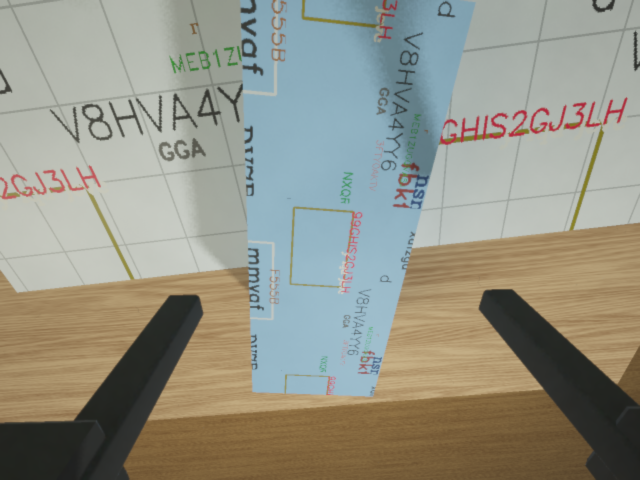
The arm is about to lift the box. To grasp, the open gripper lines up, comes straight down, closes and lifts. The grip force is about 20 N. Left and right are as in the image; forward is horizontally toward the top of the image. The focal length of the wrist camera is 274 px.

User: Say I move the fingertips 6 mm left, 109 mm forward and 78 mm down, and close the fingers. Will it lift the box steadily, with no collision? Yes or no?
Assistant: No
